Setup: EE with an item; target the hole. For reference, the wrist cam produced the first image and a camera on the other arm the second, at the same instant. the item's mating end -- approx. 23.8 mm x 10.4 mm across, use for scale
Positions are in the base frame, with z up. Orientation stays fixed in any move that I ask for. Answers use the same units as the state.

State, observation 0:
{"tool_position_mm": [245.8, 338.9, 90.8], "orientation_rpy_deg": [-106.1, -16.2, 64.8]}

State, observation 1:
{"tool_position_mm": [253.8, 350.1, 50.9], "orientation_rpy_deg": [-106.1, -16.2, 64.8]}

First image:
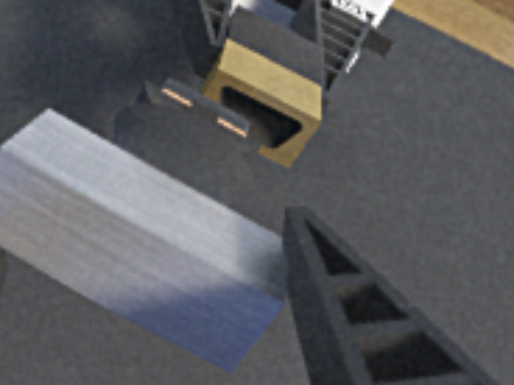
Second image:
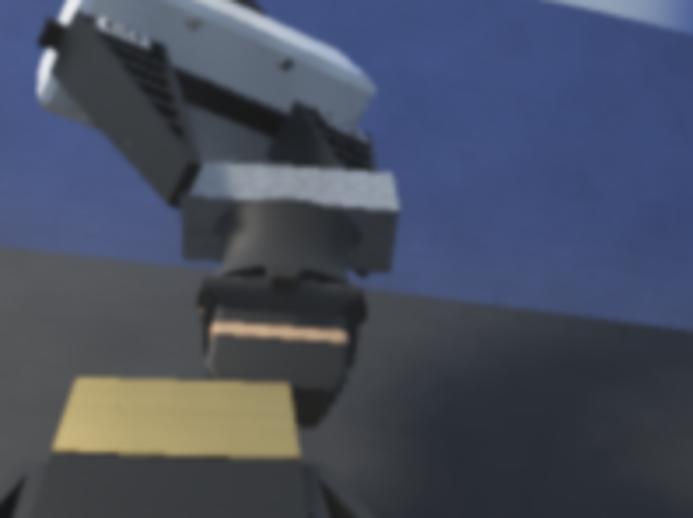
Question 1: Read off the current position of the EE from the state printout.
[253.8, 350.1, 50.9]

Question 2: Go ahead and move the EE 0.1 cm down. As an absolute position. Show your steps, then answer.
Now at [253.8, 350.1, 50.9]
Move by [0.0, 0.0, -1.0]
x: 253.8 + 0.0 = 253.8
y: 350.1 + 0.0 = 350.1
z: 50.9 - 1.0 = 49.9
Final answer: [253.8, 350.1, 49.9]

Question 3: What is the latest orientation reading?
[-106.1, -16.2, 64.8]
